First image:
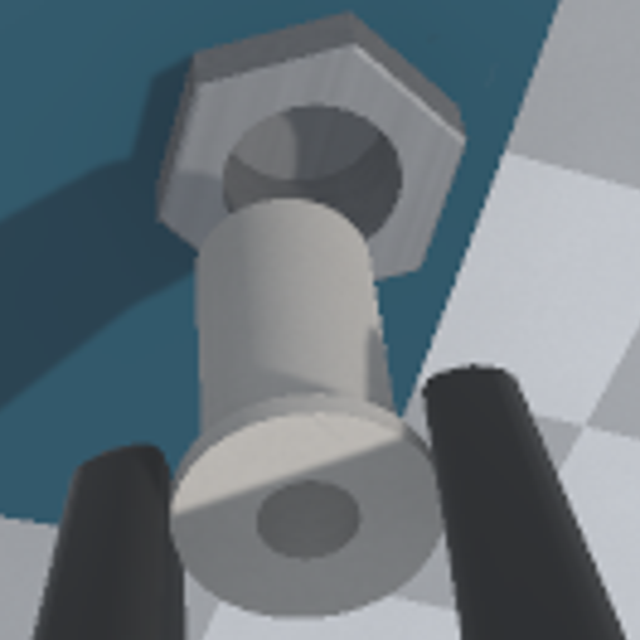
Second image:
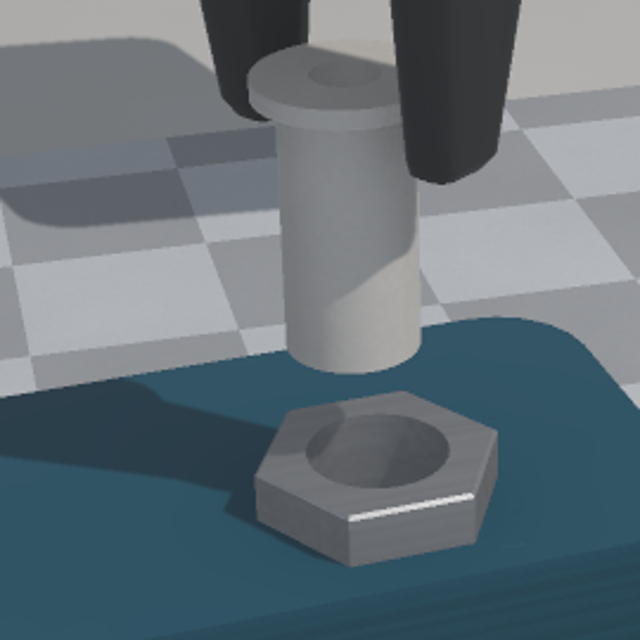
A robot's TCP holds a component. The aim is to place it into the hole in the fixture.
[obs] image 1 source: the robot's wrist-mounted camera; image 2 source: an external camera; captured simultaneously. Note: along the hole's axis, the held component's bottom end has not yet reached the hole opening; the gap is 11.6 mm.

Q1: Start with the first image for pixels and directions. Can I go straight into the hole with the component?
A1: Not yet. Shift the component 3.1 mm to the right. Then push it straight in.

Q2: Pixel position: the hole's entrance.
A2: (312,183)

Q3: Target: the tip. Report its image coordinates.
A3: (283,272)

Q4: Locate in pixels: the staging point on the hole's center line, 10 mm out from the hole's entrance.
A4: (321,252)

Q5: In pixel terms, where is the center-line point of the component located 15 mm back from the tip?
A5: (295,393)

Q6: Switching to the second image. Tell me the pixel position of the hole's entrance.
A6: (377,450)

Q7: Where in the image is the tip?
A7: (353,340)

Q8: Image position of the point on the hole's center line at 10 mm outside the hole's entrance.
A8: (375,364)

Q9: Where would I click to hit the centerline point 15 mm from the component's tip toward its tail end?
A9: (349,205)

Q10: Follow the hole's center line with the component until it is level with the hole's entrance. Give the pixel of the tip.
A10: (356,439)

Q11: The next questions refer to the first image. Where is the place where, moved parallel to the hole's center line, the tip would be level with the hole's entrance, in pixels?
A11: (274,191)
